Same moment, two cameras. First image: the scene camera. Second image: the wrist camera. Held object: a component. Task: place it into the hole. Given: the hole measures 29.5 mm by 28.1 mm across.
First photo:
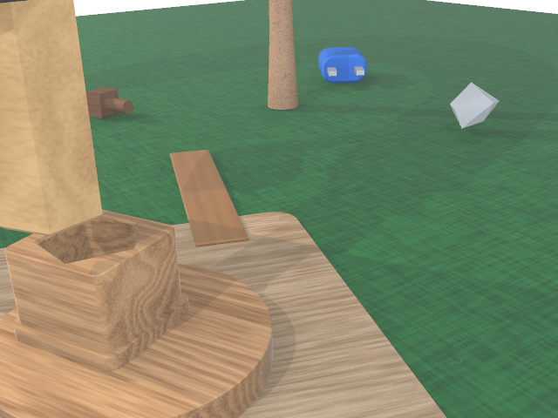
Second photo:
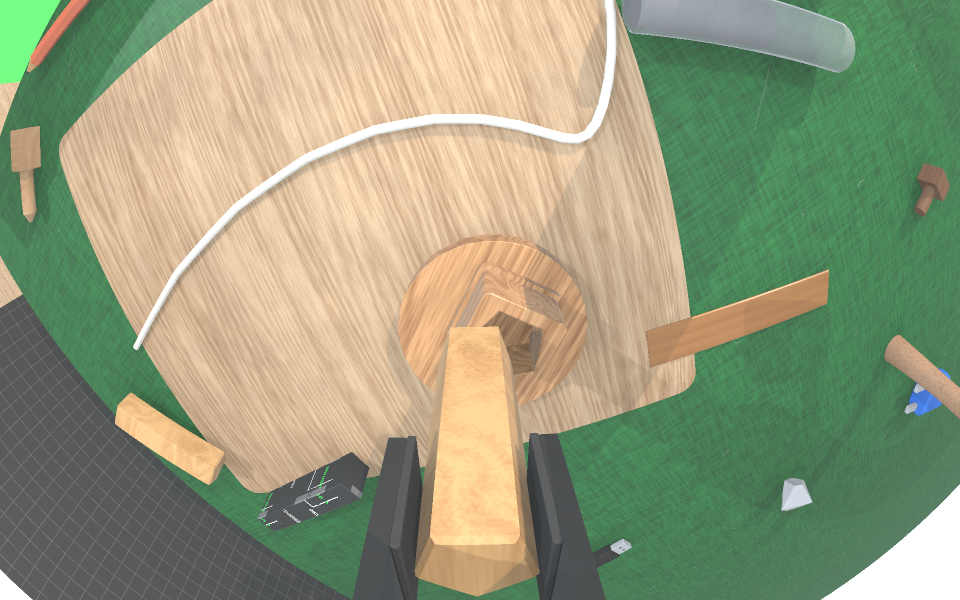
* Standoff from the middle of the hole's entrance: 12 mm
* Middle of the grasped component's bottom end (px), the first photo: (53, 218)
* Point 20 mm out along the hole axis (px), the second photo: (509, 379)
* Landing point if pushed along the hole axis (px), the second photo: (475, 337)
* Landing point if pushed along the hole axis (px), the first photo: (59, 256)
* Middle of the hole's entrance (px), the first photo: (91, 237)
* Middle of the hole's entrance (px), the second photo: (506, 349)

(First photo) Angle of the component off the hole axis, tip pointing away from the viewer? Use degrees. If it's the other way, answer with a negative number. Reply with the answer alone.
-1
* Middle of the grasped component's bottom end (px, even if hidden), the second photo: (474, 353)
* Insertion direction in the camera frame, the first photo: [0.03, 0.92, 0.40]
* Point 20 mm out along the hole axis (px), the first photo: (81, 173)

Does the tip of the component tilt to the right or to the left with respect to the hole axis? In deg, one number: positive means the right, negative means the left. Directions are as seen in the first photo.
-1
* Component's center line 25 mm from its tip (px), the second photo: (475, 396)

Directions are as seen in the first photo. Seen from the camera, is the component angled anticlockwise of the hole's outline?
Yes

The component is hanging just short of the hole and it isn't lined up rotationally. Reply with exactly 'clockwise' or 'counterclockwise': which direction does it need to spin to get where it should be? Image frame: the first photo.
clockwise

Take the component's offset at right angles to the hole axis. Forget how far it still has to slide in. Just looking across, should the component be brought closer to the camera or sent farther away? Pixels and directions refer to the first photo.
farther away

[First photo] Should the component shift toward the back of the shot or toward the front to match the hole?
Toward the back
